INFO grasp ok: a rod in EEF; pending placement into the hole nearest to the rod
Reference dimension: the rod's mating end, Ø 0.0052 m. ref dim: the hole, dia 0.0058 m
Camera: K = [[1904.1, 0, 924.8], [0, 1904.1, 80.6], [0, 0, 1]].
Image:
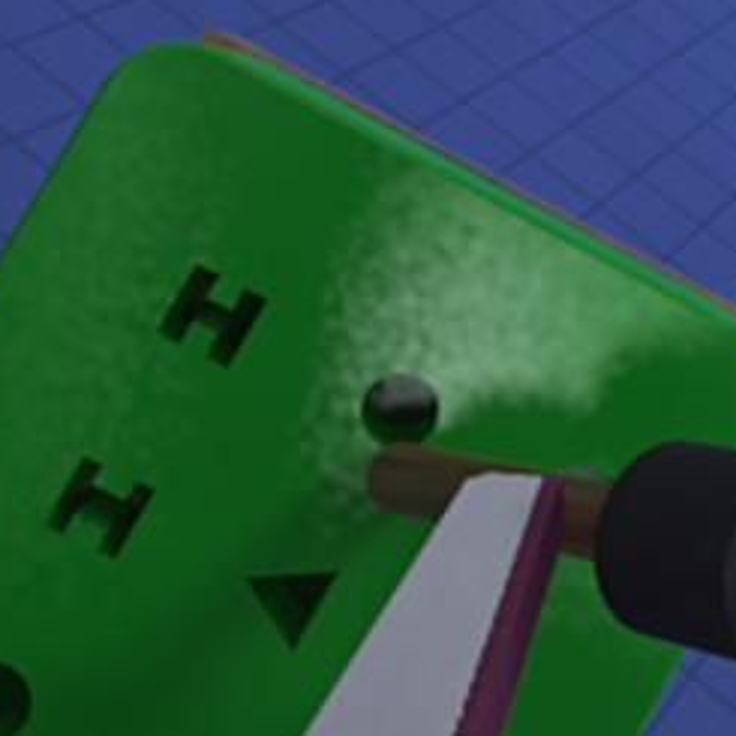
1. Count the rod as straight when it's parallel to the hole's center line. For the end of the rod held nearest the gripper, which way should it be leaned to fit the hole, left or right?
left

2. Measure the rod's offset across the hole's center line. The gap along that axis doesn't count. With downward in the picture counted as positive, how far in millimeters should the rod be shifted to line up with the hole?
-4.7 mm

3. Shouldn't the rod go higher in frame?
Yes
